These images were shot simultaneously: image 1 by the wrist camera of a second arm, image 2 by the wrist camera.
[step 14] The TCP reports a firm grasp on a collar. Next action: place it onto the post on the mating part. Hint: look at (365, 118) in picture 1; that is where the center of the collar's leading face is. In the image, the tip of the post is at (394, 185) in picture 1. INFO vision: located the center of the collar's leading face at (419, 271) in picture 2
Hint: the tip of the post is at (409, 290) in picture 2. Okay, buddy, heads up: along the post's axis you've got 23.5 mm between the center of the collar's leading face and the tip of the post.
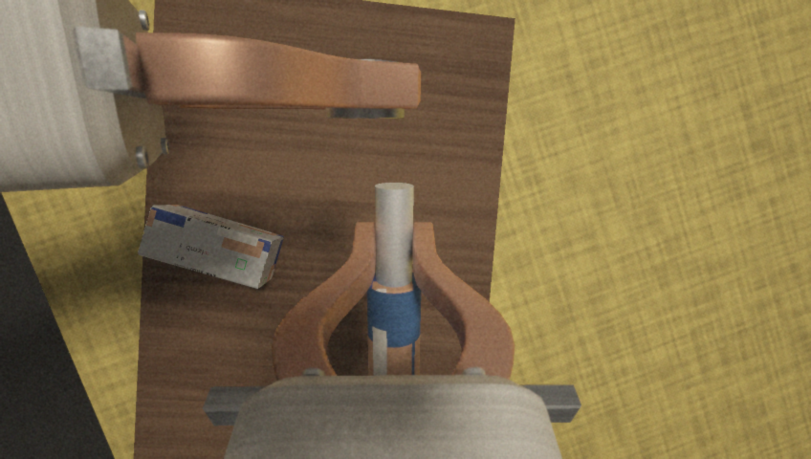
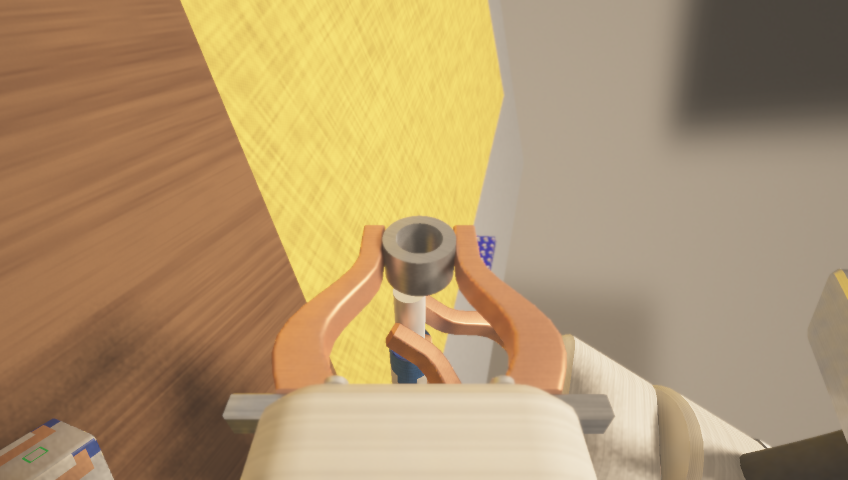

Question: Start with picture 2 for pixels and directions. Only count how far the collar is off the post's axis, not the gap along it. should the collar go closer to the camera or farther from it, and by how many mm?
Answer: farther from the camera, 12 mm

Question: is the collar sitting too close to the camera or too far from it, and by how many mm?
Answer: too close to the camera, 12 mm

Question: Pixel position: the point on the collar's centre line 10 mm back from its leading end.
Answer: (419, 250)

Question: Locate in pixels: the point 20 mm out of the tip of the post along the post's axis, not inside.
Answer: (408, 255)

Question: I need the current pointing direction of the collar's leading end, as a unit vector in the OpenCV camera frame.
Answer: [0.00, 0.78, 0.63]

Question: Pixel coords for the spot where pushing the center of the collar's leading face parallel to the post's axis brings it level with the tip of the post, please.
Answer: (419, 312)

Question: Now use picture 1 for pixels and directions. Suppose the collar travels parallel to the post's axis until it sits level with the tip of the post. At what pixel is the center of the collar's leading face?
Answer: (366, 190)
